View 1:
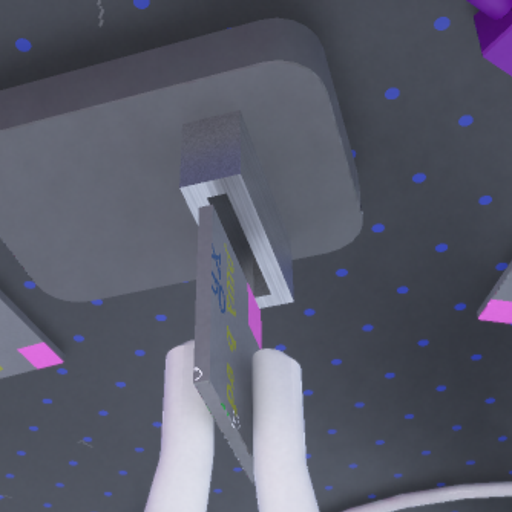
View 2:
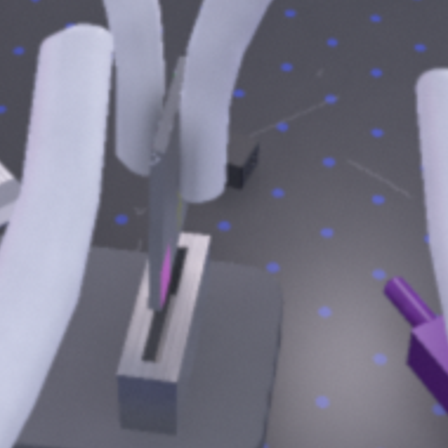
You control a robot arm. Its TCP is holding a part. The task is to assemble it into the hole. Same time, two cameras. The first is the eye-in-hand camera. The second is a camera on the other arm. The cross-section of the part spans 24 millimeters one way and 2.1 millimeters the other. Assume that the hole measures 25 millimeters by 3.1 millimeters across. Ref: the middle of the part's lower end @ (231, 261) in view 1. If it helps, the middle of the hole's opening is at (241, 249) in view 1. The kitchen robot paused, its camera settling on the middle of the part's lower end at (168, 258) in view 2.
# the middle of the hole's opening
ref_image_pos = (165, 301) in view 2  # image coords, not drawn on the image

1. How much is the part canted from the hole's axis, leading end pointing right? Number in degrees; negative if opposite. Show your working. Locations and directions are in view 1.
Leading end at (231, 261)
30 mm back along its center line: (231, 423)
If it were straight, that would be at (232, 432)
The difference has a component of 0.2 px left
At about 7.53 px/mm, that's 0.2 / 7.53 = 0.0 mm
Its tail end leans asin(0.0 / 30) = 0° that way
So: 0
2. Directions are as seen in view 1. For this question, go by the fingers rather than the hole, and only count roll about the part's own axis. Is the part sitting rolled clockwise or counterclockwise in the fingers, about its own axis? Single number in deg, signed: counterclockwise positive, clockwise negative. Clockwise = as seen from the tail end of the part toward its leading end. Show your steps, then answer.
Across its leading end, its midline runs from (225, 263) to (238, 260)
Square in the fingers, that would run from (224, 260) to (238, 262)
So it's rolled about 29° counterclockwise
So: +29
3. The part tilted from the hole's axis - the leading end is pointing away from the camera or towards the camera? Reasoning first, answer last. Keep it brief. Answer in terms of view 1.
If it were straight, the part would be seen about 49° from end-on
It's seen about 45° from end-on
Its tail end leans 49 - 45 = 4° towards the camera, so its leading end points away from the camera
So: away
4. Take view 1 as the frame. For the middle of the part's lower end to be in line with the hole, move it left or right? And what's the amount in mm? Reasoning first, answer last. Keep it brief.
Leading end at (231, 261), hole at (241, 249)
Gap along the axis ≈ 5.9 mm
Pushed straight in, it lands at (231, 233)
Its miss has a component of 9.4 px left
Scale that way ≈ 6.36 px/mm
Offset = 9.4 / 6.36 = 1.5 mm
So: right, 1.5 mm
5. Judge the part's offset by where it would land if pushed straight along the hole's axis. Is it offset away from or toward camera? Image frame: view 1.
Toward
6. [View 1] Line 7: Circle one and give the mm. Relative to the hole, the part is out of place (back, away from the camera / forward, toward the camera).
Forward, toward the camera, 3.8 mm
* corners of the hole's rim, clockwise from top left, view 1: (206, 197), (226, 193), (271, 294), (253, 297)
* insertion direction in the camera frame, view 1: [0.00, -0.83, 0.56]
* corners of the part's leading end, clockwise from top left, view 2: (174, 209), (186, 211), (161, 312), (147, 310)
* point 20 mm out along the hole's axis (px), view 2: (164, 215)
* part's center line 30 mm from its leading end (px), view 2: (172, 111)
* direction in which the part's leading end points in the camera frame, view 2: [-0.06, 0.81, 0.58]
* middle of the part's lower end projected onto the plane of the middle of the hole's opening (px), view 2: (168, 282)
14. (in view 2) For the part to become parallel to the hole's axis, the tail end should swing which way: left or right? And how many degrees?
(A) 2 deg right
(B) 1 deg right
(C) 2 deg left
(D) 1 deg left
C
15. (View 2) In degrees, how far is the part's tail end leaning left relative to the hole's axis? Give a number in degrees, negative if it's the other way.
-2
